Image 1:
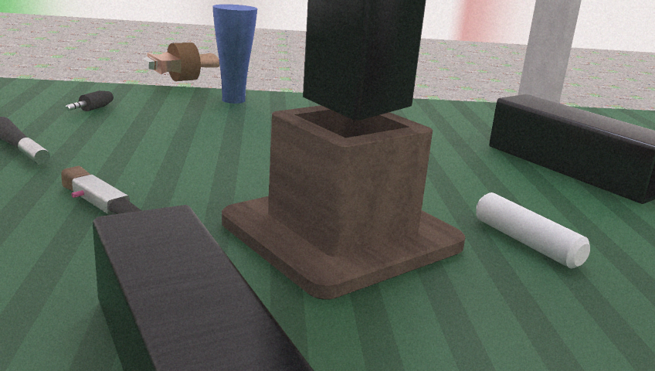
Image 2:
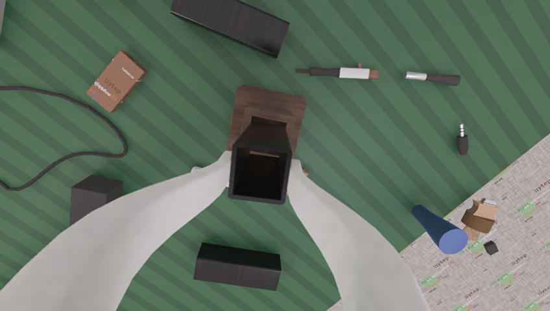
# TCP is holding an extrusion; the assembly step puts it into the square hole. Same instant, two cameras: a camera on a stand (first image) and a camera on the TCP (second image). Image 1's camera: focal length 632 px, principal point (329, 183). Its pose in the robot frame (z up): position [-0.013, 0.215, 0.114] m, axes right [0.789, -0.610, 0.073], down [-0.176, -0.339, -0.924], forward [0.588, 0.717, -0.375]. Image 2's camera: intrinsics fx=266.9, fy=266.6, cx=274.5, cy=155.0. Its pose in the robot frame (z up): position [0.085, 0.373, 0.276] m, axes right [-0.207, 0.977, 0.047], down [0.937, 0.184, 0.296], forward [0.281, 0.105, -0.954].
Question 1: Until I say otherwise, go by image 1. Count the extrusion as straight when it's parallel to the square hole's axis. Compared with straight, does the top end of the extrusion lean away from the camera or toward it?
toward
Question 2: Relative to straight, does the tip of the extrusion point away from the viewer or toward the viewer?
away
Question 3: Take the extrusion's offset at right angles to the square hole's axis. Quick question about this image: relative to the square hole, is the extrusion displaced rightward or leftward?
It's displaced rightward.
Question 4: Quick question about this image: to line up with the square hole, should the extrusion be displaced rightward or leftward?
It should be displaced leftward.
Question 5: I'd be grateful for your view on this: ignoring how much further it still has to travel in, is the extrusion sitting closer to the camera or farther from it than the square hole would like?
farther
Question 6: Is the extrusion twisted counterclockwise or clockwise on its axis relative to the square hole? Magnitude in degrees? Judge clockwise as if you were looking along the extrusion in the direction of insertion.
5° counterclockwise
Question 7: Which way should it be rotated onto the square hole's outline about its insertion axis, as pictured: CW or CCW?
CW
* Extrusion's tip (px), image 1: (357, 100)
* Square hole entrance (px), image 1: (351, 120)
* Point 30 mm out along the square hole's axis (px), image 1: (358, 39)
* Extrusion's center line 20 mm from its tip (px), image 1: (362, 47)
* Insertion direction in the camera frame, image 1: [-0.07, 0.92, 0.37]
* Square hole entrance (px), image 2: (266, 136)
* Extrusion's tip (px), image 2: (266, 141)
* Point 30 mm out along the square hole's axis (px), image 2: (266, 145)
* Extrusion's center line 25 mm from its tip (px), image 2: (265, 147)
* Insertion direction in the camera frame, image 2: [-0.05, -0.30, 0.95]
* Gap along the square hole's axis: 7.3 mm
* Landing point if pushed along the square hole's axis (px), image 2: (266, 139)
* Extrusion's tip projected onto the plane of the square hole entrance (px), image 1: (355, 119)
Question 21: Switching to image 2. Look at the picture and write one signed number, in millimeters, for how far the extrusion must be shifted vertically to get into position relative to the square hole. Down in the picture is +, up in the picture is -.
-2.3 mm
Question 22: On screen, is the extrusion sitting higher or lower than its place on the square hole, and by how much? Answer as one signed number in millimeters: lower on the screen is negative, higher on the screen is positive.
-2.3 mm
